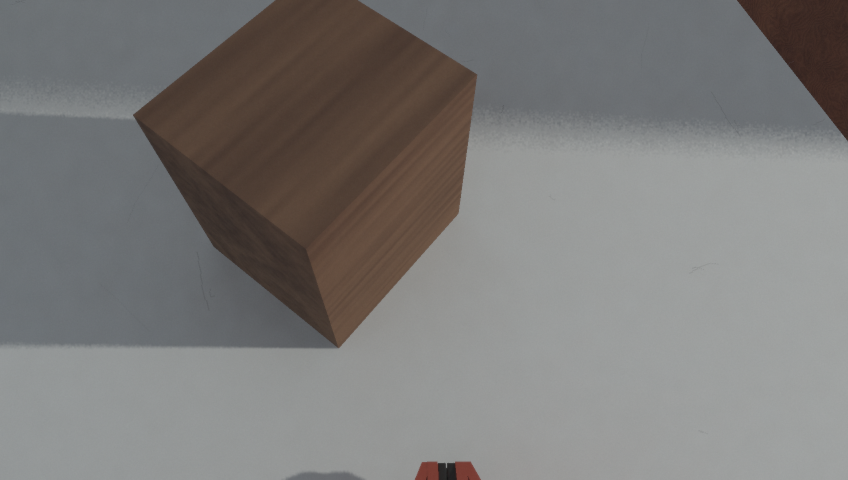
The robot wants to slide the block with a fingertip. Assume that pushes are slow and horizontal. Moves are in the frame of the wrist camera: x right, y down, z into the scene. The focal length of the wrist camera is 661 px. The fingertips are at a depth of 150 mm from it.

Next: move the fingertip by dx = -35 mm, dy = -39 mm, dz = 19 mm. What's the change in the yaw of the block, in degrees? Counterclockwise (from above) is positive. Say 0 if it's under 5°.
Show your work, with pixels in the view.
The push goes from (446, 470) to (305, 291).
In the view, it goes mostly up.
The center of mass is at (326, 173). Projected to the push's height, it's at (333, 208).
The push's line passes left of the center of mass.
Pushing up, left of the center of mass, turns it clockwise.
Answer: -16

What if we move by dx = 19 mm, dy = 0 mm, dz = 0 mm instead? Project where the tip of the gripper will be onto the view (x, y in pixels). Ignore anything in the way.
(530, 470)
